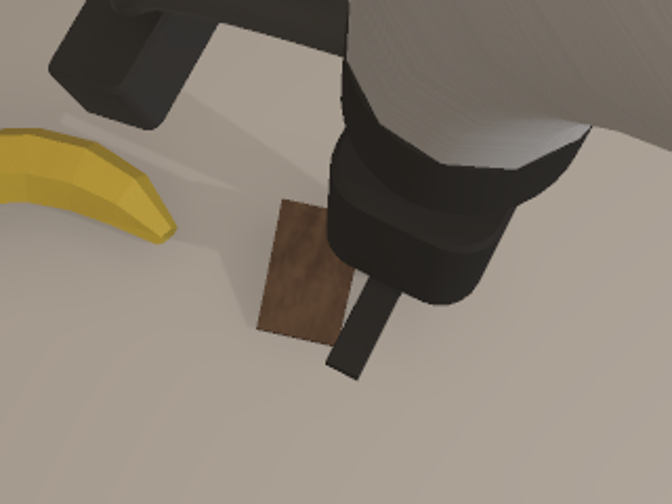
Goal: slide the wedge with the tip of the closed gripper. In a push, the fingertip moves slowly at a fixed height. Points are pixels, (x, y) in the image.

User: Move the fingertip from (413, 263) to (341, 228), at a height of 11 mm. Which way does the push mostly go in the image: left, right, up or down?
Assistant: left

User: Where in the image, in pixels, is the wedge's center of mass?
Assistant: (313, 261)

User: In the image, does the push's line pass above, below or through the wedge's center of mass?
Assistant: Above it

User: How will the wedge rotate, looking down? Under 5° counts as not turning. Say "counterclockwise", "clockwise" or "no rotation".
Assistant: counterclockwise
